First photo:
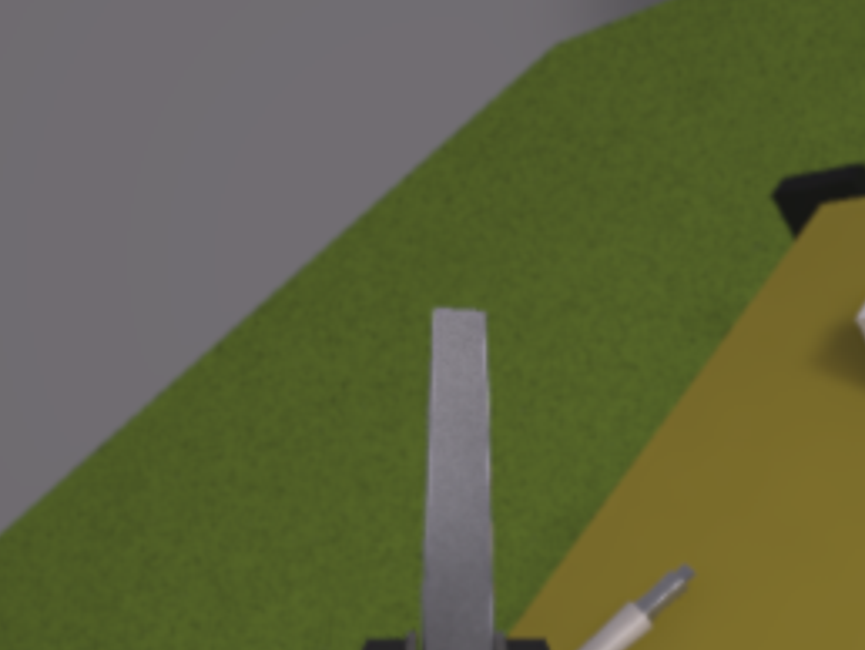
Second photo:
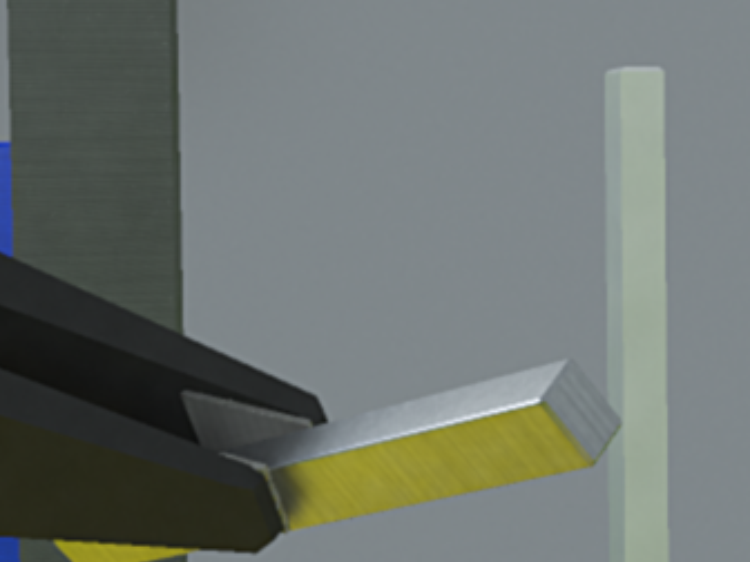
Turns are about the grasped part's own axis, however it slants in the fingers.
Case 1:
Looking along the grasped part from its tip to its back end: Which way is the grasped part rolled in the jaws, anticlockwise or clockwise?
Anticlockwise
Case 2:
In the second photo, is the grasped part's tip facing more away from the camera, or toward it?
Toward
